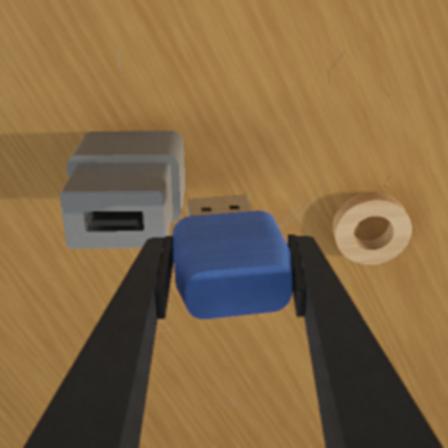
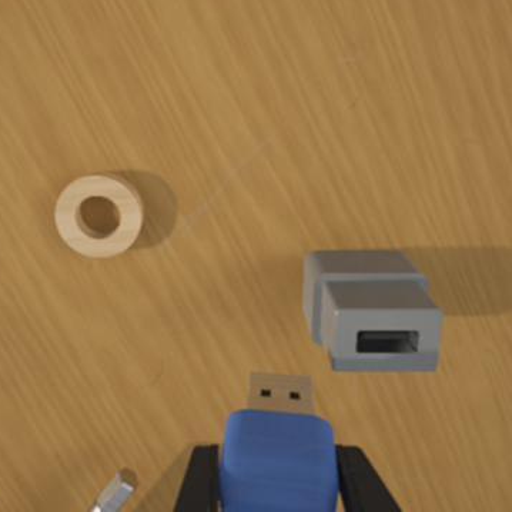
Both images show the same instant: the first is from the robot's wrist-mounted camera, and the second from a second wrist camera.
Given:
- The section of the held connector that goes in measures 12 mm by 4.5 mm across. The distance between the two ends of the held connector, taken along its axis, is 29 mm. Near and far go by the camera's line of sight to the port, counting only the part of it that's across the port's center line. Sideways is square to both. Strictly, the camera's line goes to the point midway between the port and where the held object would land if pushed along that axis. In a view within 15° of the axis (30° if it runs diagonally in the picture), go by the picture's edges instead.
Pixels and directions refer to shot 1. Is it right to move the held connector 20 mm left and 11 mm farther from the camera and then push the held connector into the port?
No. Swing the held connector's rear end 6.0° left and 8.1° farther from the camera, pivoting on its tip. Then make that move, and slide it straight in.
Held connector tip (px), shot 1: [217, 206]
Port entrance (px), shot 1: [114, 221]
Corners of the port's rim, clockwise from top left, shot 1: [82, 211], [143, 210], [144, 231], [85, 231]
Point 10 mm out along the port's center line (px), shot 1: [103, 250]
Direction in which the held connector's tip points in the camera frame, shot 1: [-0.15, -0.24, 0.96]
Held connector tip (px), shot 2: [280, 382]
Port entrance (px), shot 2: [387, 341]
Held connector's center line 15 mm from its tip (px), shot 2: [278, 445]
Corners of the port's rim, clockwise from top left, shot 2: [357, 330], [419, 330], [417, 353], [355, 353]
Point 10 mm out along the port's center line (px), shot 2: [404, 371]
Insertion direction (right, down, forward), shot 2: [0.00, -0.23, 0.97]
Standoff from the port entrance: 4 mm
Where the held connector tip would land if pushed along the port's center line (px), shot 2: [277, 368]
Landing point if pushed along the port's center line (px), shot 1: [217, 195]
